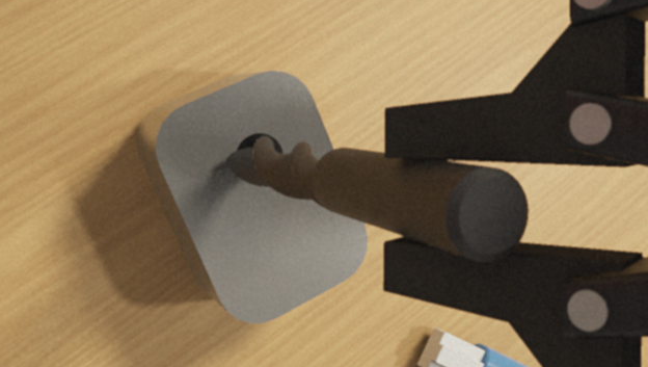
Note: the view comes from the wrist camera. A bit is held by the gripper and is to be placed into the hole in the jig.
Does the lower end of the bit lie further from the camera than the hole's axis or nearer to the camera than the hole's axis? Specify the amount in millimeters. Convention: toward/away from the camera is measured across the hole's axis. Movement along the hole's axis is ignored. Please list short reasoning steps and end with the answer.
Leading end at (249, 158), hole at (259, 157)
Gap along the axis ≈ 3.5 mm
Pushed straight in, it lands at (245, 157)
Its miss has a component of 13.9 px nearer to the camera
Scale that way ≈ 4.28 px/mm
Offset = 13.9 / 4.28 = 3.2 mm
So: nearer, 3.2 mm
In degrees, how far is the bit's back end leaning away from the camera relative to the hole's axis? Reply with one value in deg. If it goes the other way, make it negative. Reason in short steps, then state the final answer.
If it were straight, the bit would be seen about 15° from end-on
It's seen about 14° from end-on
Its back end leans 15 - 14 = 1° nearer to the camera, so its leading end points further from the camera
So: -1
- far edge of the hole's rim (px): (282, 162)
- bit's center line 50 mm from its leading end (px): (320, 175)
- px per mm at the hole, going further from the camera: 4.2
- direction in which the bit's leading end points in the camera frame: [-0.43, -0.02, 0.90]
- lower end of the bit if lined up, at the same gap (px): (263, 158)
